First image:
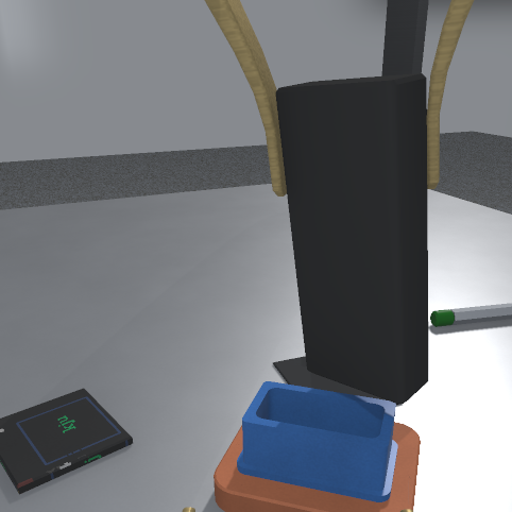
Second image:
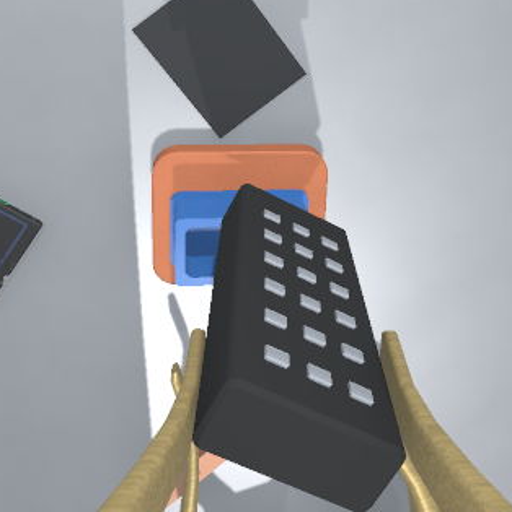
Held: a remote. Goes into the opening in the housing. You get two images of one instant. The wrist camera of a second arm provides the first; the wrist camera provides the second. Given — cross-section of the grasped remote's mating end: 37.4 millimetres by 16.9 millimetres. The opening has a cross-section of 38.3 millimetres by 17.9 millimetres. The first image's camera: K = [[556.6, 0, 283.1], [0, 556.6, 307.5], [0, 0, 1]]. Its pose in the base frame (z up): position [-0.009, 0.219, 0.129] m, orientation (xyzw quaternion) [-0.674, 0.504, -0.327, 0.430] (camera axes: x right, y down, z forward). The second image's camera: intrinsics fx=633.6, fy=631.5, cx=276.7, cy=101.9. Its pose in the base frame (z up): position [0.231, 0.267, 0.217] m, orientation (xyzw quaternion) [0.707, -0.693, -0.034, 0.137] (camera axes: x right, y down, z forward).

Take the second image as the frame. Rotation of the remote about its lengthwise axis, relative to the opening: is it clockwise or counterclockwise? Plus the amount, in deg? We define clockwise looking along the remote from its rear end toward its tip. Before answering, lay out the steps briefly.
Across its tip, its midline runs from (234, 203) to (332, 250)
Matched to the opening, that would run from (228, 225) to (340, 228)
So it's rolled about 26° clockwise
Final answer: clockwise, 26°

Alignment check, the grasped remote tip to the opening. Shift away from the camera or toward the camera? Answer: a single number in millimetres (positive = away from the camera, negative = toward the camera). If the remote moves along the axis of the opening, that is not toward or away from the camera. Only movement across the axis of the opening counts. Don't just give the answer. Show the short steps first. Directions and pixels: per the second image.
The second image: tip at (284, 227), opening at (243, 251)
The first image: tip at (365, 376), opening at (320, 411)
Let g be the gap along the axis, d the offset away from the second image's camera, and s the offset to the right in the second image
s ≈ 14.4 mm
In the second image it looks -4.7 mm out along the axis: 0.46 g + 0.88 d - 0.06 s = -4.7
In the first image it looks 11.7 mm out along the axis: 0.82 g - 0.57 d + 0.04 s = 11.7
Solving: g = 7.7 mm, d = -8.4 mm
Final answer: 8.4

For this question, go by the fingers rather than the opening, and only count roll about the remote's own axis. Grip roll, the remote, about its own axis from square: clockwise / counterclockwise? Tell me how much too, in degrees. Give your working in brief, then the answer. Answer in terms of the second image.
Across its tip, its midline runs from (234, 203) to (332, 250)
Square in the fingers, that would run from (228, 226) to (340, 227)
So it's rolled about 27° clockwise
Final answer: clockwise, 27°

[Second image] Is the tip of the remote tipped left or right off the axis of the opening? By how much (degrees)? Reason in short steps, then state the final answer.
Tip at (284, 227)
50 mm back along its center line: (291, 324)
If it were straight, that would be at (316, 317)
The difference has a component of 25.8 px left
At about 4.2 px/mm, that's 25.8 / 4.2 = 6.1 mm
Its rear end leans asin(6.1 / 50) = 7° that way, so its tip points right
Final answer: right, 7°
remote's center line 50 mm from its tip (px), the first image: (356, 225)
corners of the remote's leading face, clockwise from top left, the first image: (308, 371), (335, 352), (427, 381), (401, 405)
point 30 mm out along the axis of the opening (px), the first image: (324, 324)
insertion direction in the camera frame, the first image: [-0.01, 0.91, 0.42]
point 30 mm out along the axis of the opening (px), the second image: (253, 300)
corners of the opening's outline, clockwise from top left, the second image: (184, 227), (302, 224), (300, 273), (184, 278)
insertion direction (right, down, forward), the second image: [-0.14, -0.24, 0.96]
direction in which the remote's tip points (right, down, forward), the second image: [-0.02, -0.28, 0.96]
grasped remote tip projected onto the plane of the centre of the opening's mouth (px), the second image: (280, 216)
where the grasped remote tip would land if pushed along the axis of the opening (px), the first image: (363, 396)

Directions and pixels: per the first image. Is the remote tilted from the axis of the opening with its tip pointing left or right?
right

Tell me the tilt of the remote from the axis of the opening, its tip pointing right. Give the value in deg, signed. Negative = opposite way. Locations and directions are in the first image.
7

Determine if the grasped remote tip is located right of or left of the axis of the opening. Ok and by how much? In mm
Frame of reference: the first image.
right, 13.3 mm
